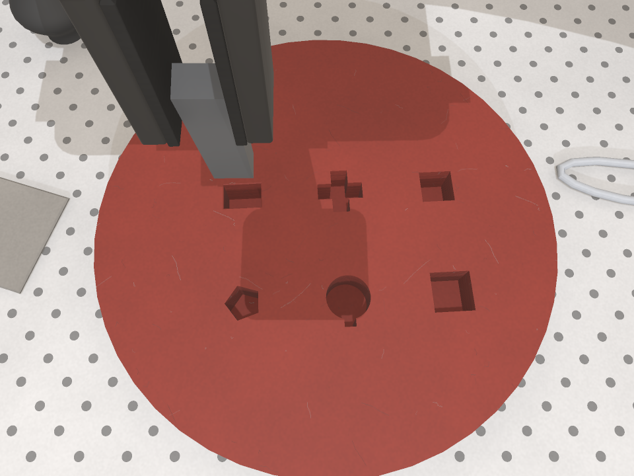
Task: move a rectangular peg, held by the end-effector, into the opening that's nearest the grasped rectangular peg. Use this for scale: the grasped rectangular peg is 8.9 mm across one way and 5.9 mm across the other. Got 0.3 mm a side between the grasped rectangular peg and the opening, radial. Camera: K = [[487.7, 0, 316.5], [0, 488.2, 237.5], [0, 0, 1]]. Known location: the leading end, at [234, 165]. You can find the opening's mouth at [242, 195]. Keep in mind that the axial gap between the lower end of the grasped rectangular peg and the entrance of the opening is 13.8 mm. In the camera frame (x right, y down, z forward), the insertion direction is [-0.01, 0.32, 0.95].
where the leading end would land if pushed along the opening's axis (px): [242, 190]
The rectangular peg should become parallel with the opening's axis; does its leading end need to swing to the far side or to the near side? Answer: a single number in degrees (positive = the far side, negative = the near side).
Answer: -8
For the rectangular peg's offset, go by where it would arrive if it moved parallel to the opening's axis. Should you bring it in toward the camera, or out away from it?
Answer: In toward the camera
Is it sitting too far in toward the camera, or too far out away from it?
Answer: Too far out away from it
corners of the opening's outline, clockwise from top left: [223, 184], [260, 183], [261, 206], [223, 208]
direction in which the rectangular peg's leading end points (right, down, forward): [-0.04, 0.19, 0.98]
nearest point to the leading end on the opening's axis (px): [234, 171]
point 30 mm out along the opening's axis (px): [221, 133]
